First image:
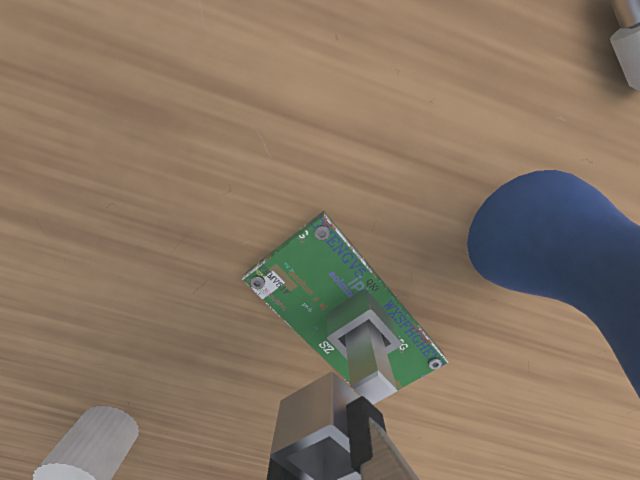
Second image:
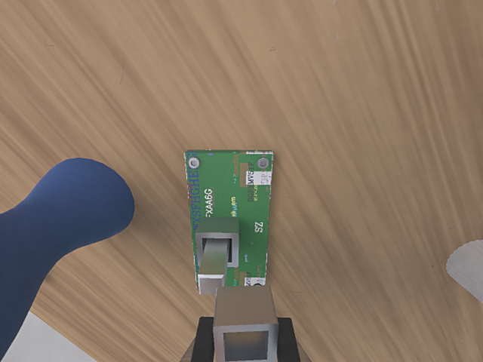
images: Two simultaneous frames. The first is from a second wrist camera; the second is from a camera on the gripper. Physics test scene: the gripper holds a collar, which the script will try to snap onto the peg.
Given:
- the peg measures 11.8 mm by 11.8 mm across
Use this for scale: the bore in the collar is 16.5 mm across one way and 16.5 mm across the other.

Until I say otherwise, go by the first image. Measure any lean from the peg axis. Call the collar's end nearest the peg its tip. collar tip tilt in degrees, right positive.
2.4
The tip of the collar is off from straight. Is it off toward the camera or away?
toward
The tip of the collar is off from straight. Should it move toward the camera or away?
away
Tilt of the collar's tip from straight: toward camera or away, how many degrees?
Toward, 1.8°
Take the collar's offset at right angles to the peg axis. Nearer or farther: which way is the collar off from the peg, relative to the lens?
Farther
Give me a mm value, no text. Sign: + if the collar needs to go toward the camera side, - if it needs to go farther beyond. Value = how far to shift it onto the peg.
2
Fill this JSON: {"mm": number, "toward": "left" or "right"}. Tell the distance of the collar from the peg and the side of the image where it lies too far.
{"mm": 17, "toward": "left"}
